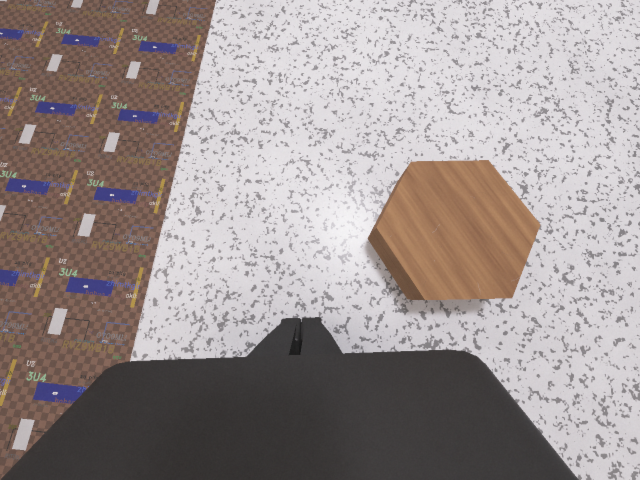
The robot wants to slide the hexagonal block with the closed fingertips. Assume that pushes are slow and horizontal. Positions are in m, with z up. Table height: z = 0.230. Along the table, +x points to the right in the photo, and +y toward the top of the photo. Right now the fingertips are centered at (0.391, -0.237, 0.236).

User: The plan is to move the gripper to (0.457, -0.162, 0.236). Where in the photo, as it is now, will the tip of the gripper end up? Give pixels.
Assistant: (408, 200)

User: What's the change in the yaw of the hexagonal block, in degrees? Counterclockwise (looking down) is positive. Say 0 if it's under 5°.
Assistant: -27
